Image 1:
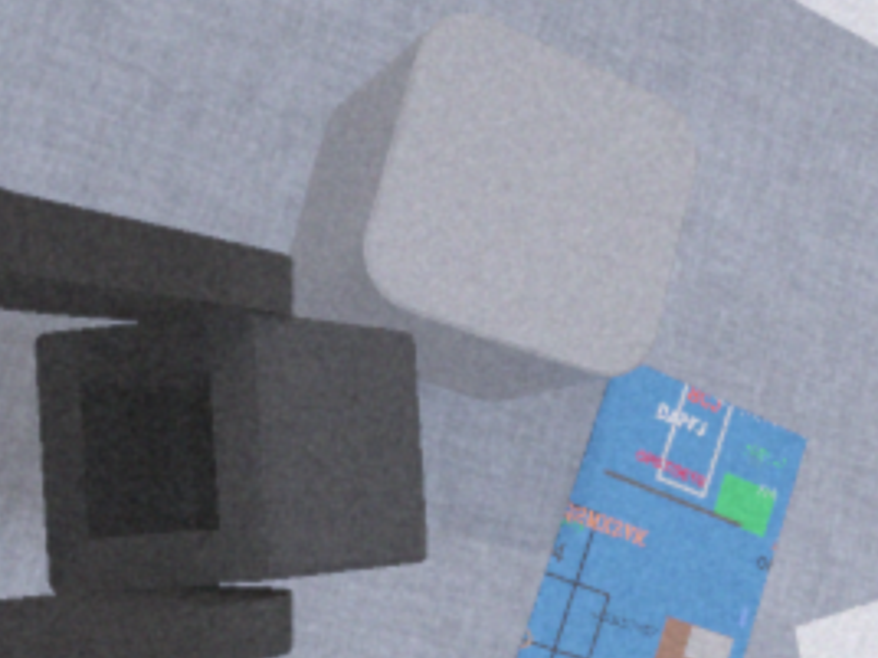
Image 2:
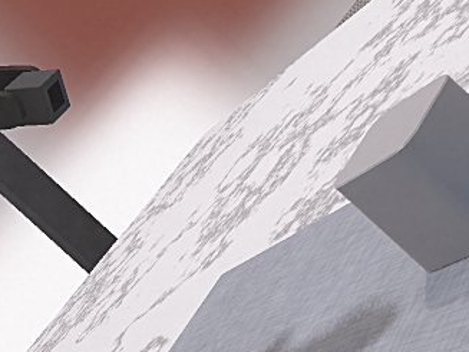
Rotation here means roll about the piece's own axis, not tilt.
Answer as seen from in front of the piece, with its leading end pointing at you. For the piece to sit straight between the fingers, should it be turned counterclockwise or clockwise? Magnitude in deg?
Counterclockwise, 4°

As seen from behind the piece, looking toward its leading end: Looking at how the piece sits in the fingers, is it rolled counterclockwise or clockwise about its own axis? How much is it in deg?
Counterclockwise, 4°
